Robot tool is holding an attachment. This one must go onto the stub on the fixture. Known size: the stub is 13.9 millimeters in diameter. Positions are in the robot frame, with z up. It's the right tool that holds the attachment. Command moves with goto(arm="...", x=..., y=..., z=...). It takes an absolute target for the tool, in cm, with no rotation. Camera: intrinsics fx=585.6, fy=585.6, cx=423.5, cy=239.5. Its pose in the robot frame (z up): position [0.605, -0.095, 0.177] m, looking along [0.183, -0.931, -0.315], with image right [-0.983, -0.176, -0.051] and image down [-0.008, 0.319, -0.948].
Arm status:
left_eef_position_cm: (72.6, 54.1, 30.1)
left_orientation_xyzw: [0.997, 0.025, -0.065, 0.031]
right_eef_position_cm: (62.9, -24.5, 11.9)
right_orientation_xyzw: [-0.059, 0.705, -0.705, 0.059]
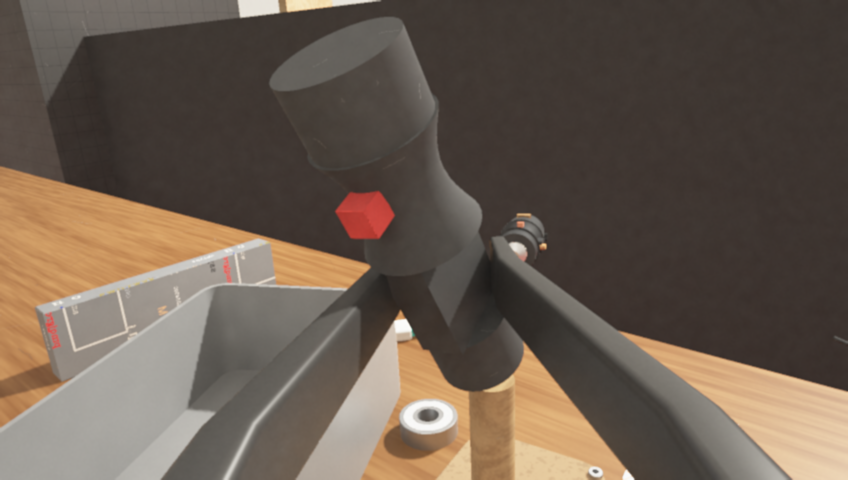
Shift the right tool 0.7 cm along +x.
goto(arm="right", x=63.6, y=-24.5, z=11.9)

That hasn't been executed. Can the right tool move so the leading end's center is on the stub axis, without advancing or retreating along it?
goto(arm="right", x=62.7, y=-24.8, z=11.9)
